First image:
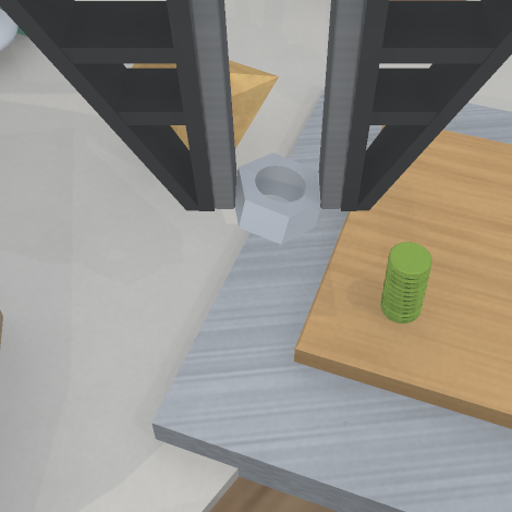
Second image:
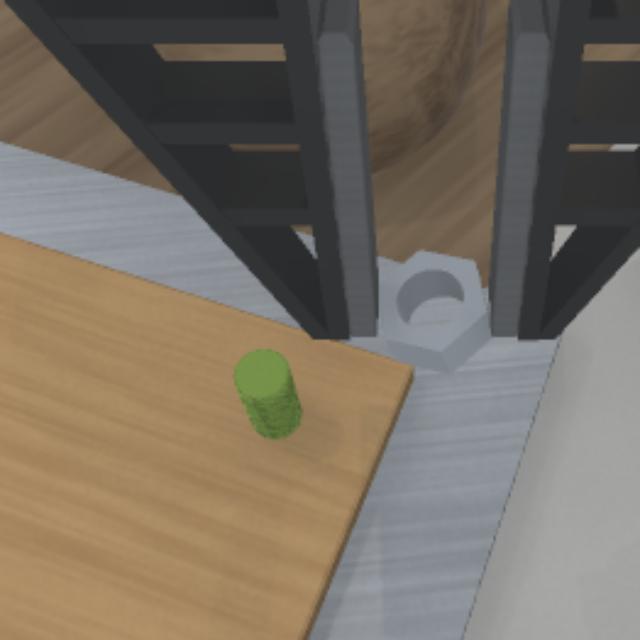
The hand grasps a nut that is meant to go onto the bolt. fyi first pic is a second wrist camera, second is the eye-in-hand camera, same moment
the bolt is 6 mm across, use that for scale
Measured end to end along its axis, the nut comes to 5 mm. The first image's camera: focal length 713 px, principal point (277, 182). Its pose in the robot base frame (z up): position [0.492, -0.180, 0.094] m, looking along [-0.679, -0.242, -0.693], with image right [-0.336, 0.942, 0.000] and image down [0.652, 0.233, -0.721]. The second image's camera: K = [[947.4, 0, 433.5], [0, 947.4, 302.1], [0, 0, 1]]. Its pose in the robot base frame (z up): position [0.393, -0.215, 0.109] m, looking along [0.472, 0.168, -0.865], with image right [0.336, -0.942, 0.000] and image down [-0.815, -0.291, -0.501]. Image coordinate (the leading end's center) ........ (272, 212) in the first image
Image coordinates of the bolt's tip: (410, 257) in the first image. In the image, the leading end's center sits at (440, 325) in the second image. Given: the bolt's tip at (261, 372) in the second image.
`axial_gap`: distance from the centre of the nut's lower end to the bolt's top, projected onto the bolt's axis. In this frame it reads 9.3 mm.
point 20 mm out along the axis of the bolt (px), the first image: (432, 144)
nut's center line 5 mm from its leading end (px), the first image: (280, 184)
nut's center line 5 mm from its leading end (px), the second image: (430, 299)
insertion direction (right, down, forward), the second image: [0.00, 0.50, 0.87]
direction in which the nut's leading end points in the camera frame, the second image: [0.19, 0.48, 0.85]
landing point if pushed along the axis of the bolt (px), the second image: (439, 367)
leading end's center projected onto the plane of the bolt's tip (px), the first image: (273, 260)
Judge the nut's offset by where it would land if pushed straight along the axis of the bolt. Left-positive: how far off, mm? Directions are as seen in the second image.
-18 mm
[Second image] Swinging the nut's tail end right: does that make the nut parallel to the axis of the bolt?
yes
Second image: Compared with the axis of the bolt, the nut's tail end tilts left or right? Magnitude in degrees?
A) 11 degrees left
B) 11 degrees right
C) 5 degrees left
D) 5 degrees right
A
